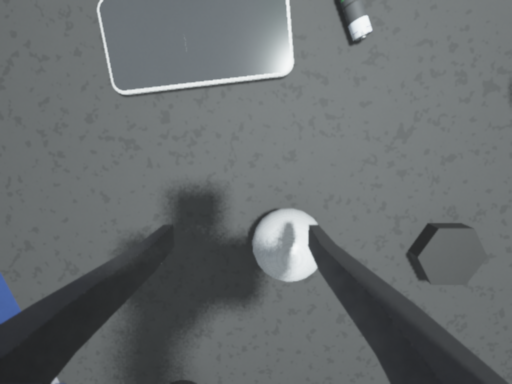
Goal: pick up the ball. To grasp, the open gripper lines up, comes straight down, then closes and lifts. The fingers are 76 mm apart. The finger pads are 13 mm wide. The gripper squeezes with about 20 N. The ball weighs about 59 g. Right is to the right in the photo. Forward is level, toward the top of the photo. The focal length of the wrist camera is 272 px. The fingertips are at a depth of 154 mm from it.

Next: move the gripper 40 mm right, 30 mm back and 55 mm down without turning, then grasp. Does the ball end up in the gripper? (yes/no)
yes

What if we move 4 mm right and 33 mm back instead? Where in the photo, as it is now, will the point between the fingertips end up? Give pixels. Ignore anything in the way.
(247, 288)

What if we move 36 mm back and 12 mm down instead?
(242, 282)

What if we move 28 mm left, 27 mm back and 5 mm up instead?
(191, 283)

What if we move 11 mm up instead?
(239, 243)

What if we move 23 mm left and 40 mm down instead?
(211, 215)

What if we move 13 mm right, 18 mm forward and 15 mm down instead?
(264, 198)

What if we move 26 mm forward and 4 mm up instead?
(239, 192)
